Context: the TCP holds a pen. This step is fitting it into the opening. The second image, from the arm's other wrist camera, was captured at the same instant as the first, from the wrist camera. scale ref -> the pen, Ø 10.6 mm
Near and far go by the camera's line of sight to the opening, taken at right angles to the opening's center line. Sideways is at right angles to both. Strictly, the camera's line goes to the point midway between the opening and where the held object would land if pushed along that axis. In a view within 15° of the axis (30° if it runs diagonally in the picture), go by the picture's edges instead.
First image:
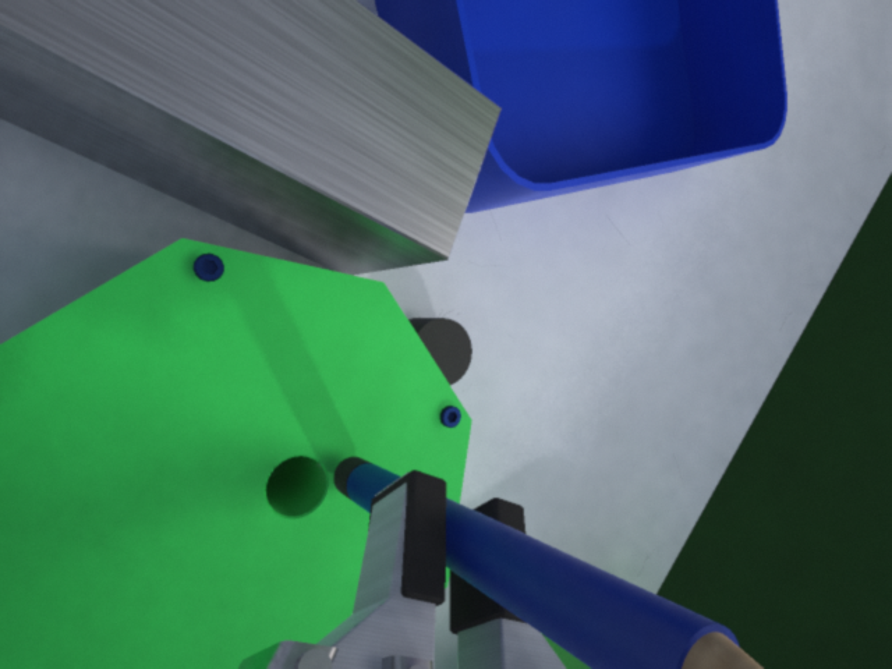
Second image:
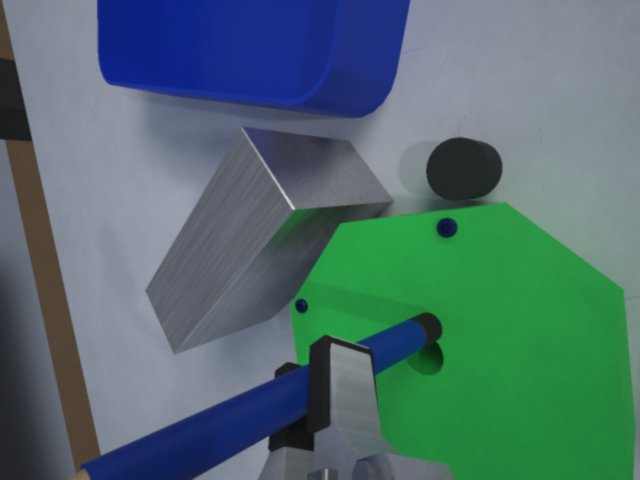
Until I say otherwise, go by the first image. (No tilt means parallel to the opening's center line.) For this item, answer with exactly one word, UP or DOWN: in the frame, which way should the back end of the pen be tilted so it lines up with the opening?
DOWN
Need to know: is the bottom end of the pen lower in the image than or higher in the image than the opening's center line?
Higher
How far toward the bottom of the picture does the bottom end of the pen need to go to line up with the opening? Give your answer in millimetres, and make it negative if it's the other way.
1.8
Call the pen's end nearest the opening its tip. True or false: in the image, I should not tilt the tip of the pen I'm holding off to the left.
False
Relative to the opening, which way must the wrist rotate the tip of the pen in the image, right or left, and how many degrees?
Left, 2 degrees
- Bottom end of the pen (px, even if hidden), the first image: [351, 475]
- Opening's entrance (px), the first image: [297, 486]
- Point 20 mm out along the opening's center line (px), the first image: [320, 510]
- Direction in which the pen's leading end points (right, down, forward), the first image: [-0.48, 0.04, 0.88]
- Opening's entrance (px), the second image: [421, 354]
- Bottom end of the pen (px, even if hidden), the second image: [430, 326]
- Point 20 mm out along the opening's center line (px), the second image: [395, 374]
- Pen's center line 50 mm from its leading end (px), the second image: [335, 374]
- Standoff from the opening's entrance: 3.5 mm
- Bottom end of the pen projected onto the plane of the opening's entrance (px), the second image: [434, 323]
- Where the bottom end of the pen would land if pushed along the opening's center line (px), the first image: [346, 472]
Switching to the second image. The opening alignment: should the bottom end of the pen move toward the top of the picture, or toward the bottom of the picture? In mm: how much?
Down, 6.1 mm
